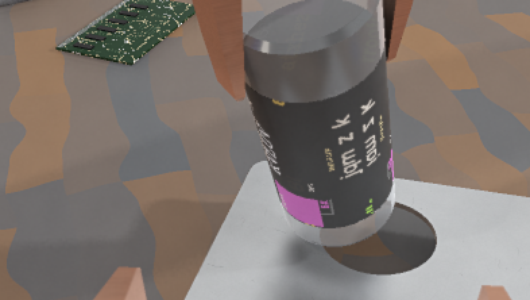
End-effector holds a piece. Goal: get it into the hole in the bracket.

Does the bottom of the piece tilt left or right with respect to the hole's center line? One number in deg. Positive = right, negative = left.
8

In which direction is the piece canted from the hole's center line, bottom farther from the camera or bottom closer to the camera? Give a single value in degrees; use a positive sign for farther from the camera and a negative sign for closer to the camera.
16

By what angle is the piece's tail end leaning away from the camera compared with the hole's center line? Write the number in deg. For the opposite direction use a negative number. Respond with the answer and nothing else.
-16

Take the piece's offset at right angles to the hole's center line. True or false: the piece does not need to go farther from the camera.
True
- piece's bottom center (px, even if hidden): (339, 203)
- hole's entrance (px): (378, 234)
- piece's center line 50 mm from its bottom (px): (322, 112)
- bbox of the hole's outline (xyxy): [319, 199, 436, 274]
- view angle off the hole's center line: 51°
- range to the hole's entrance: 28.1 cm
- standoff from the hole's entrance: 13.4 mm
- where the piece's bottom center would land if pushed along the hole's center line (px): (337, 228)
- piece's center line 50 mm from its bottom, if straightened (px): (345, 87)
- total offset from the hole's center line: 17.5 mm
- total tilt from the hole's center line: 18°
